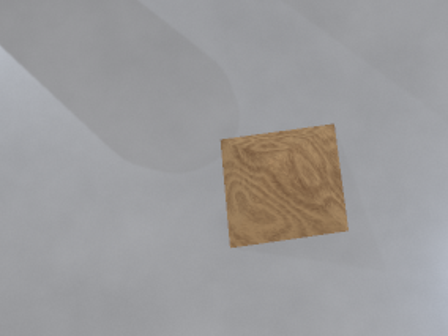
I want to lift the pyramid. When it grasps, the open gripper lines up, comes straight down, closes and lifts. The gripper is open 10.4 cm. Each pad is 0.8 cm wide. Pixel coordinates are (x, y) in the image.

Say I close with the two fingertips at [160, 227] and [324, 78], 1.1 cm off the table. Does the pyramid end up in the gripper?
No
